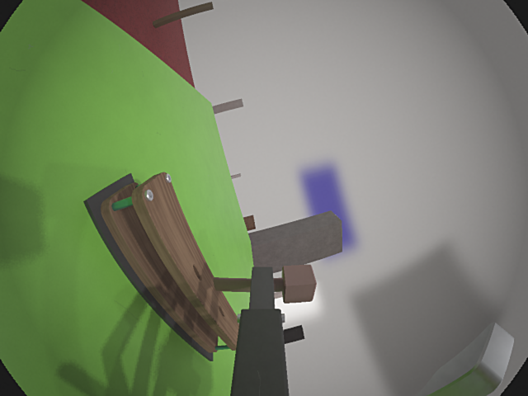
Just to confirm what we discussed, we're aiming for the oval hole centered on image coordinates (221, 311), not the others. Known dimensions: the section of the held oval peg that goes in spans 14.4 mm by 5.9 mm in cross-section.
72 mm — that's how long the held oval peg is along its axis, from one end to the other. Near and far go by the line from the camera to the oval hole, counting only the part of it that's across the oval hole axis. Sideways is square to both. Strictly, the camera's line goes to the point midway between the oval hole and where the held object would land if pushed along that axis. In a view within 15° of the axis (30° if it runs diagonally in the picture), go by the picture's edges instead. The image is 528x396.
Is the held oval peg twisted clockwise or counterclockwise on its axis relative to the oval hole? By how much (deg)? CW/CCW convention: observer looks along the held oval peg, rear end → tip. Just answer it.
Clockwise, 1°
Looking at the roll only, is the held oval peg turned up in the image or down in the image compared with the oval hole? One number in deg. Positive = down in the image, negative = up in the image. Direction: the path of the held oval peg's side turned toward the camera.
-1
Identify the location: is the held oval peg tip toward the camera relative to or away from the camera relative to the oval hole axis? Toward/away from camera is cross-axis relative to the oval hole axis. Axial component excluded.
Toward
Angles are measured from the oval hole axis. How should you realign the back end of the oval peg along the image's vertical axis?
Tilt it up
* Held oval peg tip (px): (215, 284)
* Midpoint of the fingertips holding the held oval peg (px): (262, 281)
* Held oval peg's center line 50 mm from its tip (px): (283, 284)
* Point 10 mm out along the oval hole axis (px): (232, 309)
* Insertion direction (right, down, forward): [-0.97, 0.25, -0.04]
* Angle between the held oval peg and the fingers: 90°
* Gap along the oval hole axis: 10 mm
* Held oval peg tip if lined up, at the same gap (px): (232, 309)
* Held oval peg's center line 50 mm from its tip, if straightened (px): (281, 269)
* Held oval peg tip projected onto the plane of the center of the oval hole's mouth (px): (203, 286)
